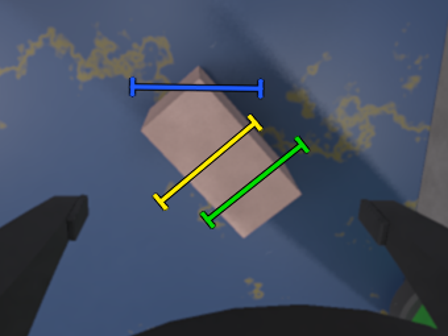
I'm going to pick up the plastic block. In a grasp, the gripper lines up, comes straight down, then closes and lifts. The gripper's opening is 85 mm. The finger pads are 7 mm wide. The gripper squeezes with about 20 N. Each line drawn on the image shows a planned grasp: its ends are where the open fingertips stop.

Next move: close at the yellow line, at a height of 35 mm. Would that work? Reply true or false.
true
